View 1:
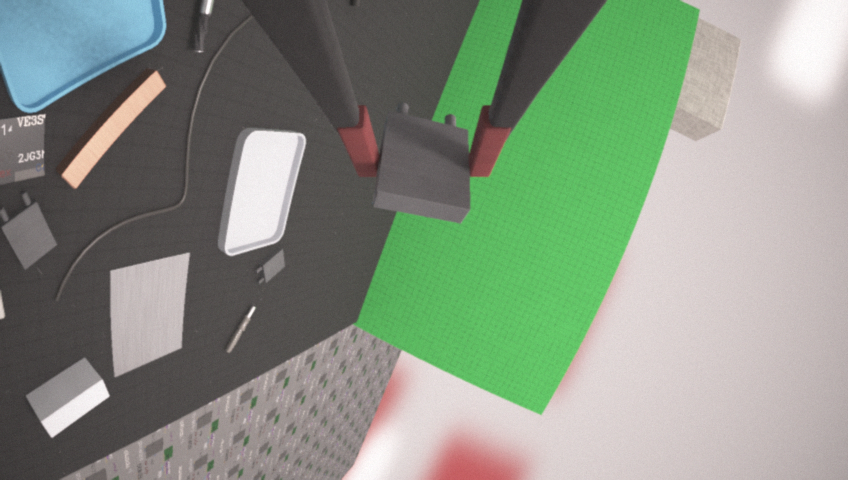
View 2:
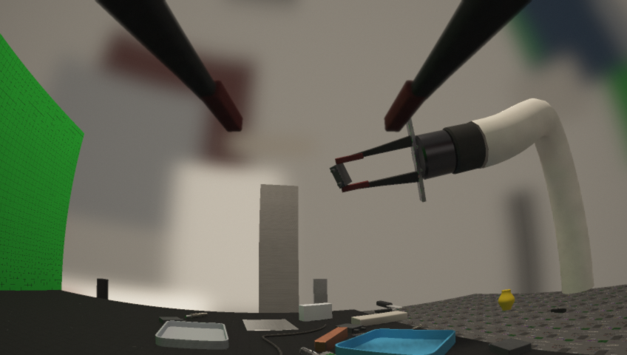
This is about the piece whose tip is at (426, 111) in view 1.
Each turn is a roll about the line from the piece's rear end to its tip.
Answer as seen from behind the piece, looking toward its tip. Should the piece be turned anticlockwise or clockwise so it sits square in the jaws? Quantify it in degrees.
16° anticlockwise
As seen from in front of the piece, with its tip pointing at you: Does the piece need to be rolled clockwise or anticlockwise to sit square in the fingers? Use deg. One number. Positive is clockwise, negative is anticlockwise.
16
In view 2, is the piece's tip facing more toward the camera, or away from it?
toward
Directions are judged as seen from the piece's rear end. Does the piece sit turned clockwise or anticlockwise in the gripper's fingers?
clockwise
